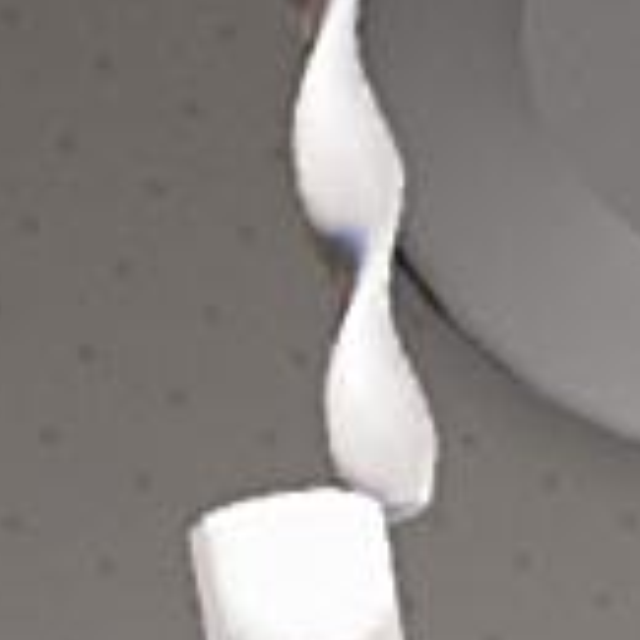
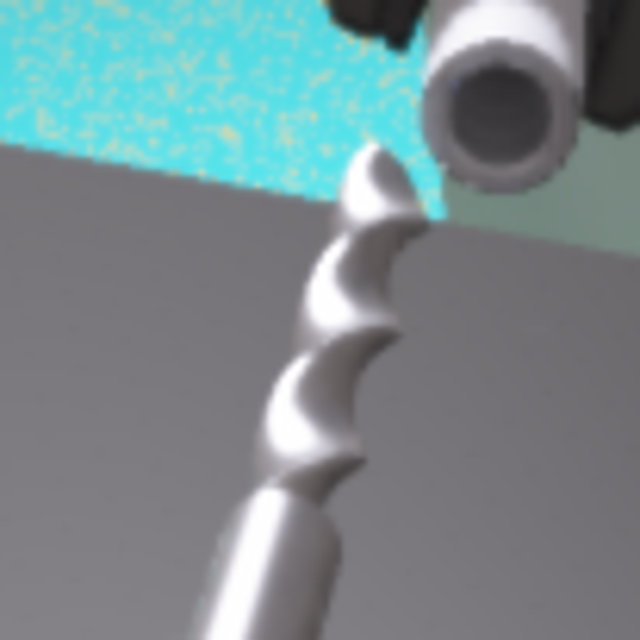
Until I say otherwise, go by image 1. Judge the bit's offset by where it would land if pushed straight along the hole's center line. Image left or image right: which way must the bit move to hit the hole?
Image left
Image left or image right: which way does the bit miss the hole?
Image right
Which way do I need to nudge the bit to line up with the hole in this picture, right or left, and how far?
Left, 5.8 mm
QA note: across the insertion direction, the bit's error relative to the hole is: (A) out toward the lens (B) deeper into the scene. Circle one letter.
B
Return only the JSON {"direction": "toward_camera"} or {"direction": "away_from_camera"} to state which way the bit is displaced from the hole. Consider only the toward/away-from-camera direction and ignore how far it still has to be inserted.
{"direction": "away_from_camera"}
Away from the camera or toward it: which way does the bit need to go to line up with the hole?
toward
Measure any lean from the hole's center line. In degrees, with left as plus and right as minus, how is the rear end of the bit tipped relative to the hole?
-3°
